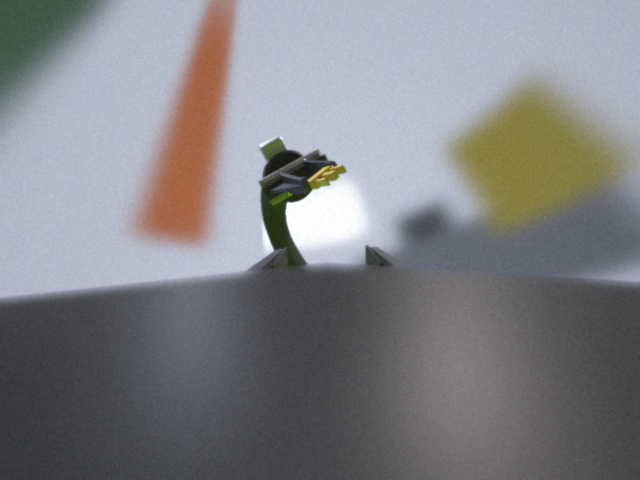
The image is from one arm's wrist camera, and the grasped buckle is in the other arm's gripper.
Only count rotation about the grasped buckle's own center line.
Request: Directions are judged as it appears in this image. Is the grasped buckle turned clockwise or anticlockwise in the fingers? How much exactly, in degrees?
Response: 8° anticlockwise
